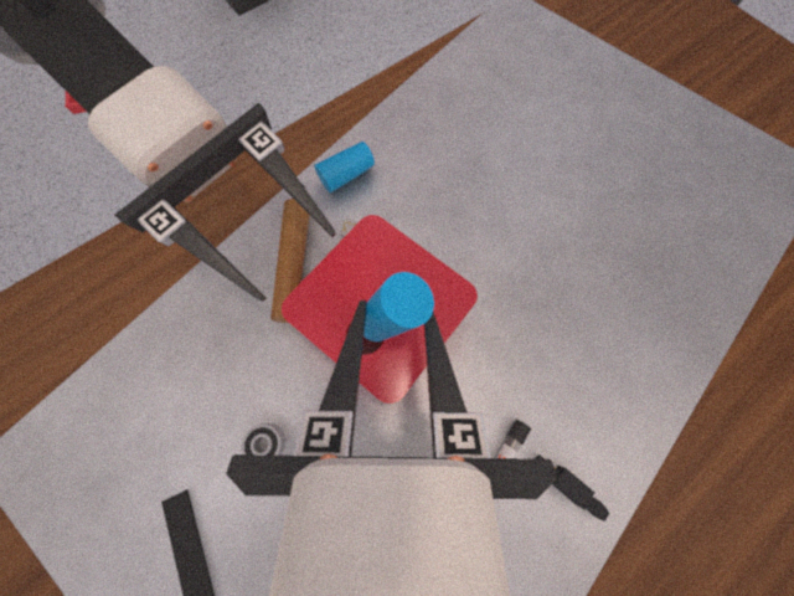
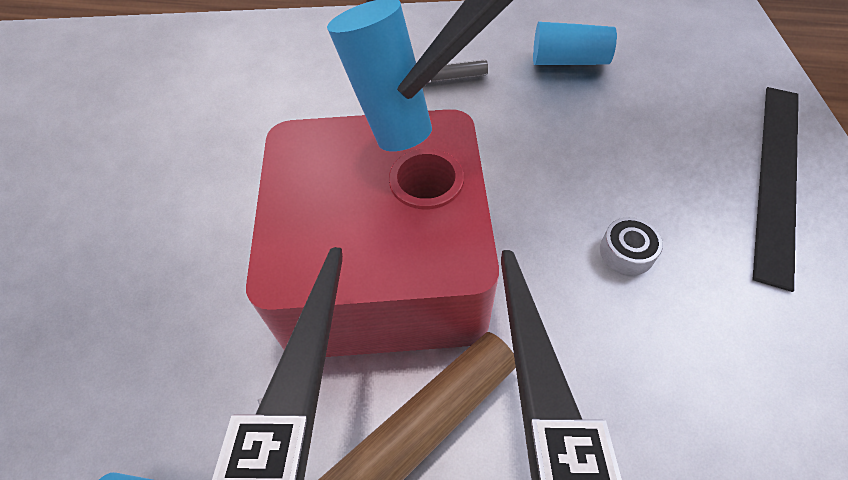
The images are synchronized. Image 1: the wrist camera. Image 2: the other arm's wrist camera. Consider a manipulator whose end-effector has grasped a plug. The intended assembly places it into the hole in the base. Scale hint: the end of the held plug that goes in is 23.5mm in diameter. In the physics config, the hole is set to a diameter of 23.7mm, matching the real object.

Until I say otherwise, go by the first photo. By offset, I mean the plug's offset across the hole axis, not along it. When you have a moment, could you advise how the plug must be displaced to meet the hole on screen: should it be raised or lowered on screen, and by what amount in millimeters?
Lowered, 3.5 mm

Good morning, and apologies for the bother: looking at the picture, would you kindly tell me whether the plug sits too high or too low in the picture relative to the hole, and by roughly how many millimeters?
Too high, by 3.5 mm

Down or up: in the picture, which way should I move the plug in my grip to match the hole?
down

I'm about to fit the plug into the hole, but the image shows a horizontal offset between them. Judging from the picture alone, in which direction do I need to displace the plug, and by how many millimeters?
Left, 7.4 mm.

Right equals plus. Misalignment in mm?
7.4 mm

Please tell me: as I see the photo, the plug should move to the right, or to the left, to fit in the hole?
To the left

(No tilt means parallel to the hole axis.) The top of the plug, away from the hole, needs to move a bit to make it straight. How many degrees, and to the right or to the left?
21° to the left

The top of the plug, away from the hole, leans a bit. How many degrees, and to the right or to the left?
21° to the right

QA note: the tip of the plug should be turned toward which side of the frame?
Right
